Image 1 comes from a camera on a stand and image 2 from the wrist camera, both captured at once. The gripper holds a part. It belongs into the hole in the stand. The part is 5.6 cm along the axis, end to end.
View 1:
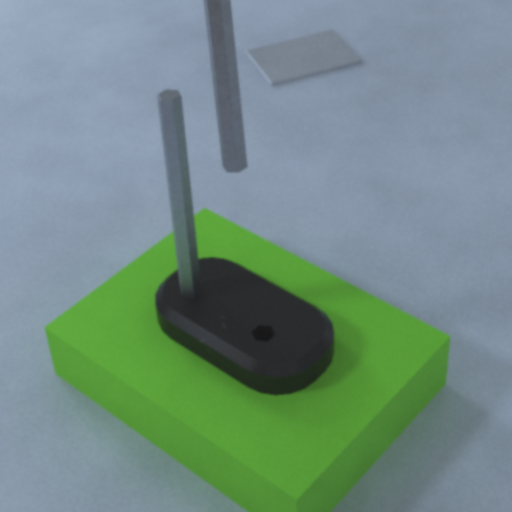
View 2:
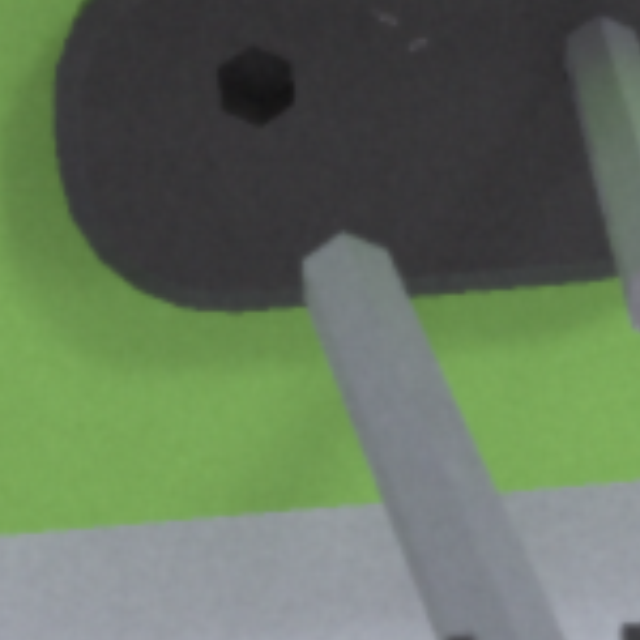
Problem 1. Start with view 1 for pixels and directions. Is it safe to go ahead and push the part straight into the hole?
No. Tilt the part's rear end 2.0 deg right and 9.9 deg closer to the camera, pivoting on its tip. Move the part 3.5 mm right and 3.9 mm closer to the camera. Then guide it straight in.
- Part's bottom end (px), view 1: (235, 168)
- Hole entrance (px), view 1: (263, 333)
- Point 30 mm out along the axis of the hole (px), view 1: (257, 221)
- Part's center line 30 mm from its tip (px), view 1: (218, 13)
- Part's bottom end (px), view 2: (345, 276)
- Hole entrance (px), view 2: (256, 86)
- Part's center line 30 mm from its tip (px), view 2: (456, 537)
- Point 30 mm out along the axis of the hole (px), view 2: (243, 222)
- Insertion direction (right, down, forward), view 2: [-0.02, -0.21, 0.98]
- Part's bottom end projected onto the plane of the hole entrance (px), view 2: (344, 86)
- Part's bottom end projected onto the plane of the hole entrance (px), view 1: (245, 320)
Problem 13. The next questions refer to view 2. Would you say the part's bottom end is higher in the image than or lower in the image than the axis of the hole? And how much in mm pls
0.0 mm
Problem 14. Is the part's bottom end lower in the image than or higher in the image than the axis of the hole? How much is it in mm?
0.0 mm
